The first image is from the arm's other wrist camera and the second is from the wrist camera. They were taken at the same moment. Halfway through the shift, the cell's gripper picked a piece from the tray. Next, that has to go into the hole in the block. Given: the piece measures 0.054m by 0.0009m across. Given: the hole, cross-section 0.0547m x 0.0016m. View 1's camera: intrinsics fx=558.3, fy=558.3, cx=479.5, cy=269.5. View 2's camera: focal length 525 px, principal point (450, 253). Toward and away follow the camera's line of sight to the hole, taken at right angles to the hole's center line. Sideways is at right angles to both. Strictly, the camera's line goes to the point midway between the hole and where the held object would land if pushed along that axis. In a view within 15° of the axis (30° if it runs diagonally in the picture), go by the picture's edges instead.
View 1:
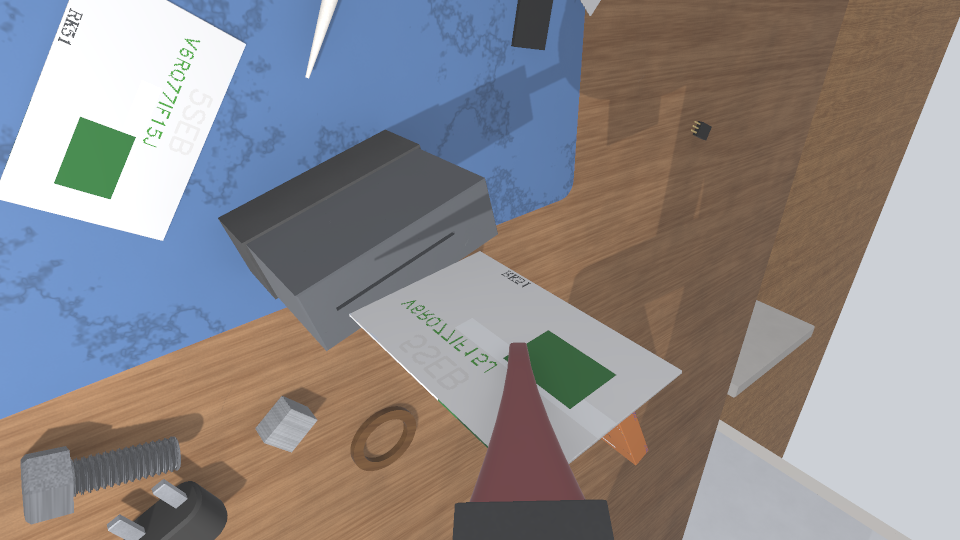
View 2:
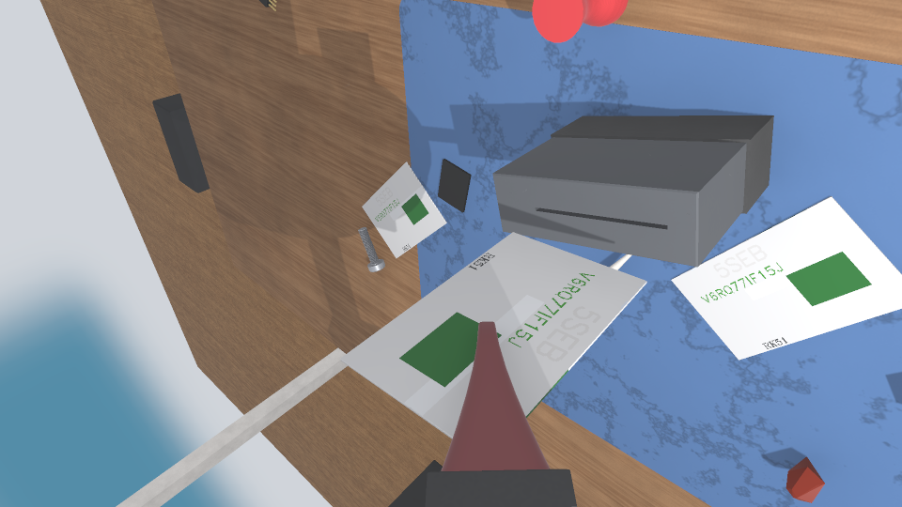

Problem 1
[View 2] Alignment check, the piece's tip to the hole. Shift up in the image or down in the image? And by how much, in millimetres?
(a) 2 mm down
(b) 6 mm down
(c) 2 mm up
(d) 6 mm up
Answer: d
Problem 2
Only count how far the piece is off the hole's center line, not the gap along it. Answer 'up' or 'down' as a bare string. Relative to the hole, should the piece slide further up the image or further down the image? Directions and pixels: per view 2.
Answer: up
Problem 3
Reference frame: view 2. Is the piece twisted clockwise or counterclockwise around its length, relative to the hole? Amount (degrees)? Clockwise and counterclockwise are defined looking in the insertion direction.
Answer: clockwise, 10°
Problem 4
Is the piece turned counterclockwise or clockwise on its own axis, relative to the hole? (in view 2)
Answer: clockwise
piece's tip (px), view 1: (418, 281)
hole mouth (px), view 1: (398, 269)
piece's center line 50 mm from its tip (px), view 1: (515, 352)
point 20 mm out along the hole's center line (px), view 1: (428, 291)
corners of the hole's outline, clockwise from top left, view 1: (337, 306), (452, 231), (453, 234), (339, 310)
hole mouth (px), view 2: (595, 217)
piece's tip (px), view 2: (574, 255)
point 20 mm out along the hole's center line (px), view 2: (567, 240)
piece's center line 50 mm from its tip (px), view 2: (489, 330)
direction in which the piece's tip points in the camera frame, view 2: [0.66, -0.46, 0.60]
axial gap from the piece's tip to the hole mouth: 19 mm
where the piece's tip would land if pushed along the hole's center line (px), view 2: (601, 231)
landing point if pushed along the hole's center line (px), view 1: (389, 259)
